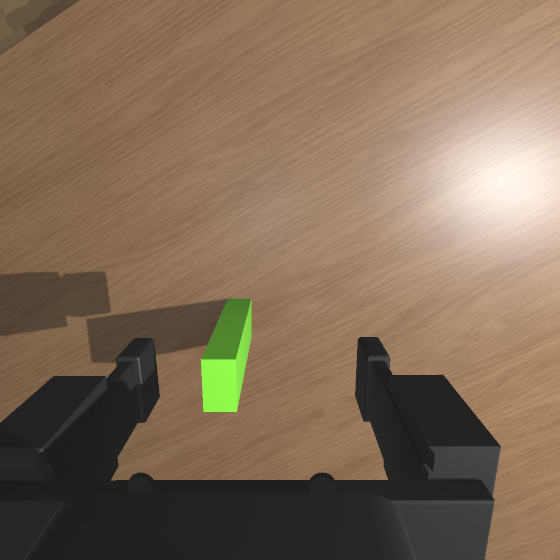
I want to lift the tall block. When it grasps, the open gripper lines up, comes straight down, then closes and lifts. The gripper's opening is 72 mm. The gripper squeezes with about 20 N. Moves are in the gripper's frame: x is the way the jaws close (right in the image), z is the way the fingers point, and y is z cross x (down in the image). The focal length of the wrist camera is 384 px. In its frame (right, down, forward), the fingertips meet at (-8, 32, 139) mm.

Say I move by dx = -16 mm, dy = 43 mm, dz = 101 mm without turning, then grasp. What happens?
It's held firmly, and lifts cleanly.
